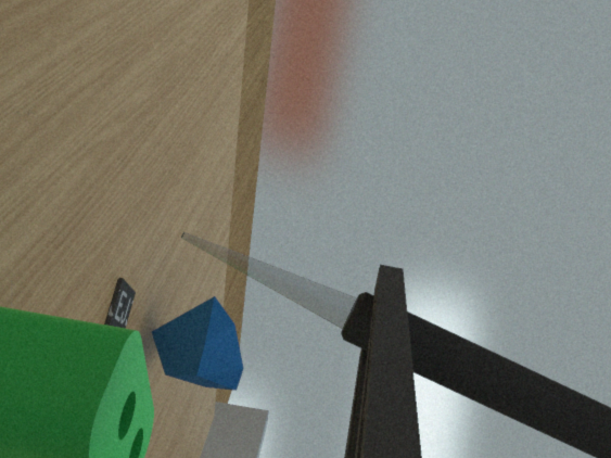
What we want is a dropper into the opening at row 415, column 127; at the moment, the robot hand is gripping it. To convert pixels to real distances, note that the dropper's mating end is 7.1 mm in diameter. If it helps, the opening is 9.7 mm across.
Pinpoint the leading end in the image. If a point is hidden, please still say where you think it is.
(182, 235)

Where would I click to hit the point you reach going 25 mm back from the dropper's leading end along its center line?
(296, 288)

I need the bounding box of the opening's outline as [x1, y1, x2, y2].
[118, 391, 135, 440]

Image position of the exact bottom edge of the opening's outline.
(121, 439)

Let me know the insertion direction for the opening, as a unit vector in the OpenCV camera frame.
[-0.98, -0.19, -0.08]

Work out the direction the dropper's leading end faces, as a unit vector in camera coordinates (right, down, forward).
[-0.90, -0.43, -0.07]

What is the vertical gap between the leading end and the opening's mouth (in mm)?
4.3

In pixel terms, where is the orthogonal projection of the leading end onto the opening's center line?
(148, 419)

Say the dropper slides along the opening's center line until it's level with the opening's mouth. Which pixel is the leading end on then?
(161, 231)

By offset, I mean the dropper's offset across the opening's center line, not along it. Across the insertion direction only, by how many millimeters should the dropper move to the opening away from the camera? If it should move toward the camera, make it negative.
+7.2 mm

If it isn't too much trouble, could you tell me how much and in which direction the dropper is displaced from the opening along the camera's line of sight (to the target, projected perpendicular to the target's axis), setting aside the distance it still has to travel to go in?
7.2 mm toward the camera

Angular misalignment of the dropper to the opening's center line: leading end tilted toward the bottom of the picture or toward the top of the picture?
up

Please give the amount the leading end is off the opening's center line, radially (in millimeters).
37.8
